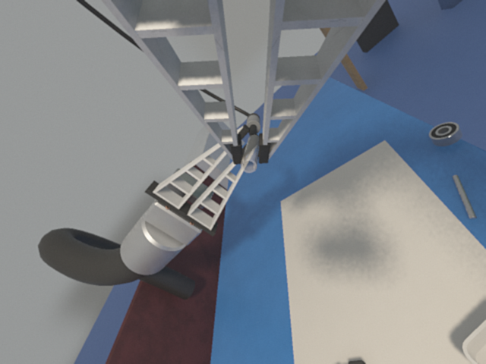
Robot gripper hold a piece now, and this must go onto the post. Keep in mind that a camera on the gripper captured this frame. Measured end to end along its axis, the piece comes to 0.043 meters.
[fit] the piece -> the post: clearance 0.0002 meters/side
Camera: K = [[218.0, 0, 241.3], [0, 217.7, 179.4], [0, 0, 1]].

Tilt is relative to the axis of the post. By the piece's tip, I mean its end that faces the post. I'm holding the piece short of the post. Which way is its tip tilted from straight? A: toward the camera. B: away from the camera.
A
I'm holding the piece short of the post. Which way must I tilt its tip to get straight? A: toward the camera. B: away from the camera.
B
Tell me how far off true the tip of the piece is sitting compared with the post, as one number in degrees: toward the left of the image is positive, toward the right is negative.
-5.2°
